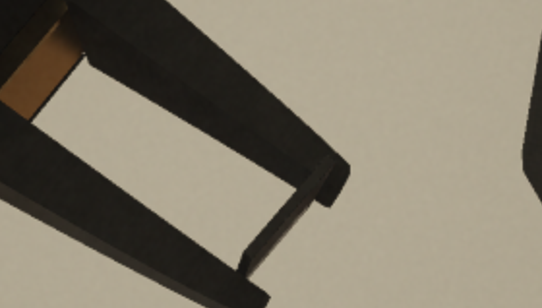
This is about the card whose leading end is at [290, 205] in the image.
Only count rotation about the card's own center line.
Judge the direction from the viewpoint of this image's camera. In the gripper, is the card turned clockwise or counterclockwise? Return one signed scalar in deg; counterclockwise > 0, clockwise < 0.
-6
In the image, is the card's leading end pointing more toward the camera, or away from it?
Toward
